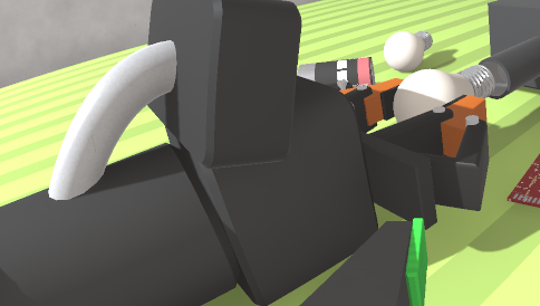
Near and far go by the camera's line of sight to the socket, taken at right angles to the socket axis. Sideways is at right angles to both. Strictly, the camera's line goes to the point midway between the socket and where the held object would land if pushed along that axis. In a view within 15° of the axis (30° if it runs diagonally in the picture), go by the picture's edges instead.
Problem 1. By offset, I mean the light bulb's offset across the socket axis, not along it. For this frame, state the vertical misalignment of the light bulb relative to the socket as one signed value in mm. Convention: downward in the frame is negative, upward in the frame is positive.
+1.6 mm

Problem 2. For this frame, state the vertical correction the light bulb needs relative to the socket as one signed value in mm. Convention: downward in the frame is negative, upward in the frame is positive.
-1.6 mm

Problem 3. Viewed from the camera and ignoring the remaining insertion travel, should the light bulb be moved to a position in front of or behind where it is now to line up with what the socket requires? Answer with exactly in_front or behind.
in_front

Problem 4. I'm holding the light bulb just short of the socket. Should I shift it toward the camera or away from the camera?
I should shift it toward the camera.
